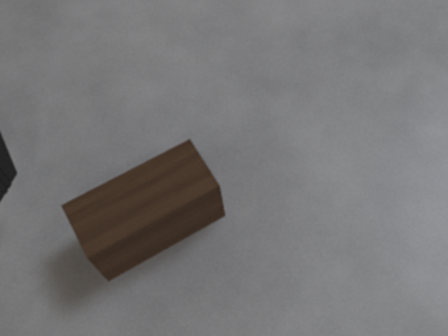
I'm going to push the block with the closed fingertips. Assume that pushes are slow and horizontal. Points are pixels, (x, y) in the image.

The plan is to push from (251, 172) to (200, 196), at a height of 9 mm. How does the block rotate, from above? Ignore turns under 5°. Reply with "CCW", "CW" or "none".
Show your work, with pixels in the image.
In the image, it goes mostly left.
The center of mass is at (148, 210). Projected to the push's height, it's at (151, 216).
The push's line passes through the center of mass.
Pushing left, through the center of mass, slides it with almost no turn.
Answer: none
